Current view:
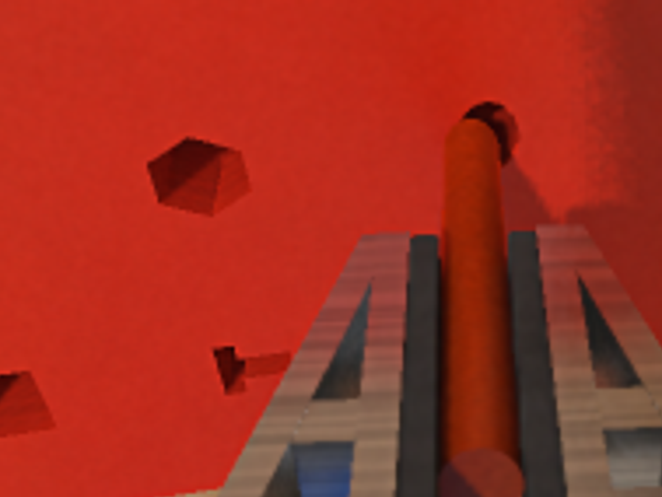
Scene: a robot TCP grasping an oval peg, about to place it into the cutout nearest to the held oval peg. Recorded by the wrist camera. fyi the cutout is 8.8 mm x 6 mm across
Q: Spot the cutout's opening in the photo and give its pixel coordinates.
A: (488, 138)

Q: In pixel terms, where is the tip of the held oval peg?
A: (471, 151)

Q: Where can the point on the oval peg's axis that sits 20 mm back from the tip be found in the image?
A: (476, 325)

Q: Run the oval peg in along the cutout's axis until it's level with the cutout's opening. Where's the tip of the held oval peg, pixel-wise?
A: (470, 148)

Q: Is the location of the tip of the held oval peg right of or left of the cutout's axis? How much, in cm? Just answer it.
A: 0.19 cm left

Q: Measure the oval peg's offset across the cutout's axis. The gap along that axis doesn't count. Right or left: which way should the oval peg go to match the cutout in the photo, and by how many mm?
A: Right, 1.9 mm

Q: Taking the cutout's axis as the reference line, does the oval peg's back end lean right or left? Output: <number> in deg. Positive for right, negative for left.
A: -5

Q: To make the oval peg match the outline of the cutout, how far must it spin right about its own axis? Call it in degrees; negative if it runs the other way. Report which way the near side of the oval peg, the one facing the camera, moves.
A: -2

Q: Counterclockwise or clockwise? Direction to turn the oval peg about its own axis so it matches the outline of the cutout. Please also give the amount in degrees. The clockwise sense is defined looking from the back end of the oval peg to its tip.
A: 2° counterclockwise

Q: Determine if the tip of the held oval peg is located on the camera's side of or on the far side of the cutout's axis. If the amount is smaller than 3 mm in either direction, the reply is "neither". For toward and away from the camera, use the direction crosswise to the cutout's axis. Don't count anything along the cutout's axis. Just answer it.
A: neither
